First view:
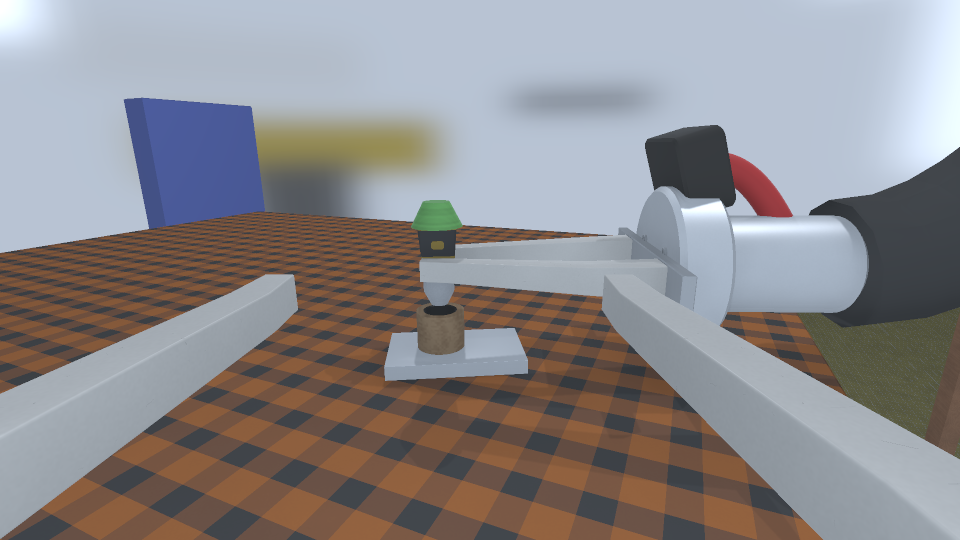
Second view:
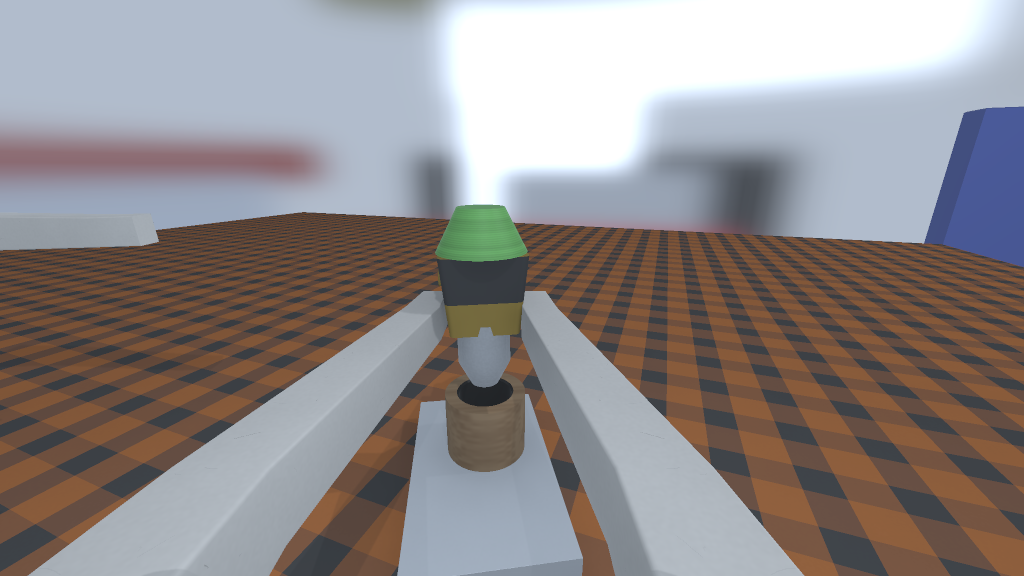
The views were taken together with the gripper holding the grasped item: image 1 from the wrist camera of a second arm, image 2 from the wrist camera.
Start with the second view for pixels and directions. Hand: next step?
It's lined up and straight, so guide it straight in.
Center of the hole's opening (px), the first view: x=440, y=309
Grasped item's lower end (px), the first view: x=439, y=303
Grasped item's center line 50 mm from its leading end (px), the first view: x=436, y=215
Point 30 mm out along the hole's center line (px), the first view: x=438, y=258
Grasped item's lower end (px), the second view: x=485, y=380
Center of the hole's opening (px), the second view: x=485, y=390
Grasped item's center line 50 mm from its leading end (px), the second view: x=481, y=231
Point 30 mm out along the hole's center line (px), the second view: x=483, y=306
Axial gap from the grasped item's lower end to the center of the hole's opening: 3.8 mm
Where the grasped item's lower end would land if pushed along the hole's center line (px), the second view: x=485, y=390
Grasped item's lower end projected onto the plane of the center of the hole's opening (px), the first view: x=439, y=309
